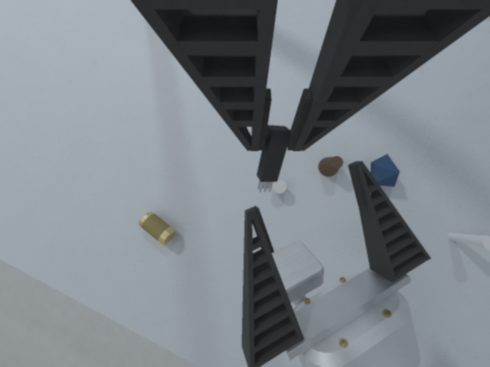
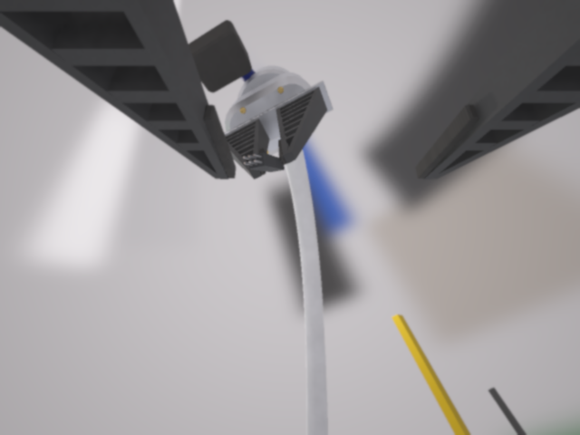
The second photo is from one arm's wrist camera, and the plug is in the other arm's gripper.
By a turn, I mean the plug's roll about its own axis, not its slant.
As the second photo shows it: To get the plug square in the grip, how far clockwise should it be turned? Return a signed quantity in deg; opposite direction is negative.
-16
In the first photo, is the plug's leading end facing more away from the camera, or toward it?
away
